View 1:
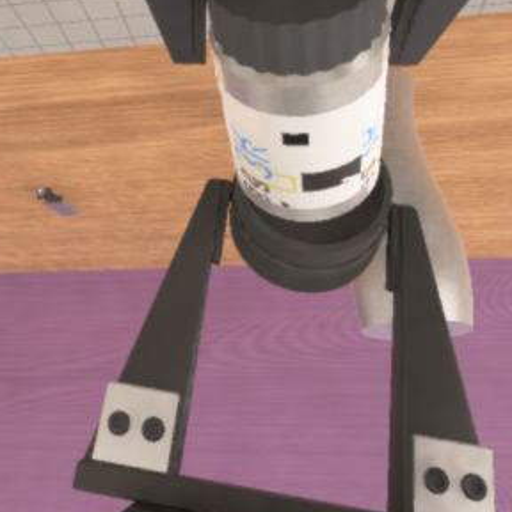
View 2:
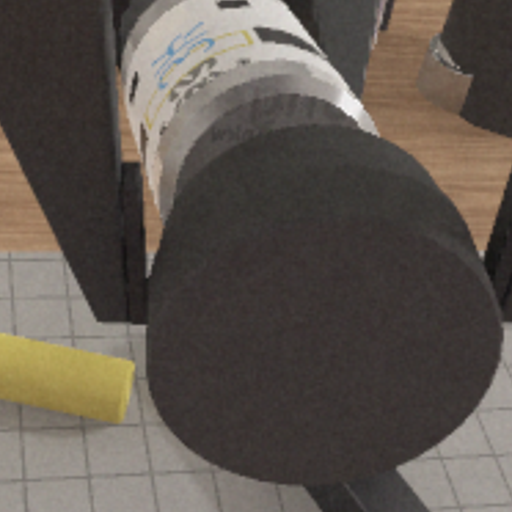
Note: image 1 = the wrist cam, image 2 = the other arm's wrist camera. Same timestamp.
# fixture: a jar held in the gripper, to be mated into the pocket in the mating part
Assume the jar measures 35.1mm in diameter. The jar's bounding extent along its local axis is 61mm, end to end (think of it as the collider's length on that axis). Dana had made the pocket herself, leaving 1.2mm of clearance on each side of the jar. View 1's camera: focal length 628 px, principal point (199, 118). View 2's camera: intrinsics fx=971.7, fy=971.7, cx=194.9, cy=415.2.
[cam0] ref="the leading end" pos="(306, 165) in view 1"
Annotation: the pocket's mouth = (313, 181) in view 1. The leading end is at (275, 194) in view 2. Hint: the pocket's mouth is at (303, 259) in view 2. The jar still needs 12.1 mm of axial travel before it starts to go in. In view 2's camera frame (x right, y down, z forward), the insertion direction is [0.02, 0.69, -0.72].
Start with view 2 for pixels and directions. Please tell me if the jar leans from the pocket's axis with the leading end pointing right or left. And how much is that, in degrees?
Right, 10°
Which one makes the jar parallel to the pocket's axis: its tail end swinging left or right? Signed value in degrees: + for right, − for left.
+10
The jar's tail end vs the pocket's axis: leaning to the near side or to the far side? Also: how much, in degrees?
Far side, 1°
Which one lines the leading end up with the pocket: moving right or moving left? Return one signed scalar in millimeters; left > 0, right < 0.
-2.5
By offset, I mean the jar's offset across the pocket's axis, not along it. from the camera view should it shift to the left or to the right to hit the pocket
to the right
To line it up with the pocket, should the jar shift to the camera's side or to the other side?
the other side
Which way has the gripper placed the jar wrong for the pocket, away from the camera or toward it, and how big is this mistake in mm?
Toward the camera, 3.9 mm.
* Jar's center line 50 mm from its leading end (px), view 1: (296, 12)
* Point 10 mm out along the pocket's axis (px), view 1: (318, 161)
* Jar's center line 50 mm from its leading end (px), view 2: (211, 69)
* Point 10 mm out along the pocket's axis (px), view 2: (297, 221)
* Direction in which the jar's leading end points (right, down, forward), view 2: [0.18, 0.64, -0.74]
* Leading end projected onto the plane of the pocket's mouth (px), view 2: (282, 240)
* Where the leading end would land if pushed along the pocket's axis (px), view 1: (301, 190)
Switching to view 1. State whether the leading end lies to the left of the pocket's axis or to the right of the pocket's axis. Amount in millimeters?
Left, 2.8 mm
